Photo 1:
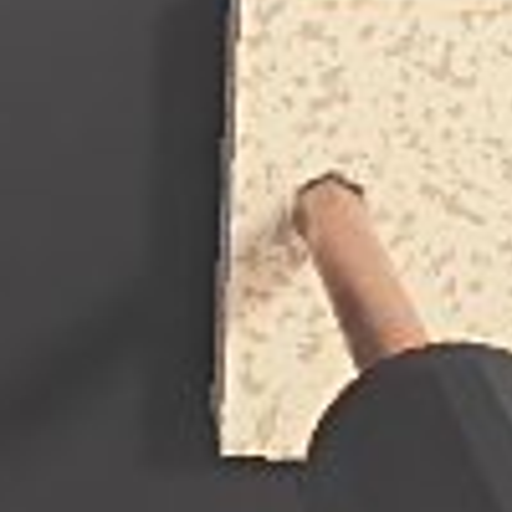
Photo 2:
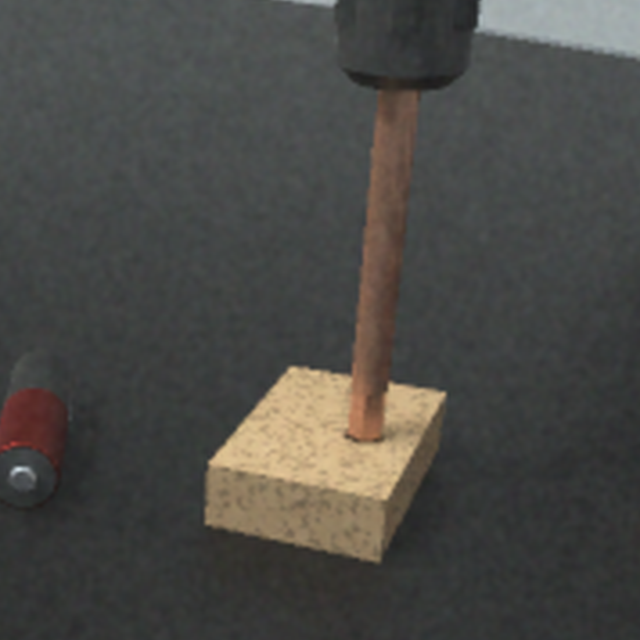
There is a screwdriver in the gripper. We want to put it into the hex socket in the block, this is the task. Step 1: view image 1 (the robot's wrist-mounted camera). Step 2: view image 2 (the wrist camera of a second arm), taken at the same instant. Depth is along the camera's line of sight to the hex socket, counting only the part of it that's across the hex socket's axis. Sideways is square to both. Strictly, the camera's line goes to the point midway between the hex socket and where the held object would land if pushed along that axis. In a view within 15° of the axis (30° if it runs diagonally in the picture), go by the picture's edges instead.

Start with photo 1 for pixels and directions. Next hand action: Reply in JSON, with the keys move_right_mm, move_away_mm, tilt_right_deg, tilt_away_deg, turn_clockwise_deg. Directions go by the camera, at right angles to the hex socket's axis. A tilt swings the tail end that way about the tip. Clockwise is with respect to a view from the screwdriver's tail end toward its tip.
{"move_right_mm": 0.0, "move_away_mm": 0.0, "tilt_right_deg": -1, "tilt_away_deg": 2, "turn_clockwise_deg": 1}
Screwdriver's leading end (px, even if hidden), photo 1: (328, 210)
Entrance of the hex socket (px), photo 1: (328, 209)
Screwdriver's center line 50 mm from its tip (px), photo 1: (405, 382)
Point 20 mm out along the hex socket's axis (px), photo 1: (354, 274)
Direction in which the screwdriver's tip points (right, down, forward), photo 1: [0.00, -0.17, 0.99]
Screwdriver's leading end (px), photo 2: (365, 434)
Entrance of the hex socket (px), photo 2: (364, 435)
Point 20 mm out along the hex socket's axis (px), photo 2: (375, 340)
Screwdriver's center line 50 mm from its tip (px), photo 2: (390, 184)
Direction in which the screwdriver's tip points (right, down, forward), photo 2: [0.01, 0.88, 0.48]
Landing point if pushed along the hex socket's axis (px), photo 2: (364, 435)
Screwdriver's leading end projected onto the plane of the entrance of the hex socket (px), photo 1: (328, 209)
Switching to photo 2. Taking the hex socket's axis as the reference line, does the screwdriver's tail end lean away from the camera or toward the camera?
Toward
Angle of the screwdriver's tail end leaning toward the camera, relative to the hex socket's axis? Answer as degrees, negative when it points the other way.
2
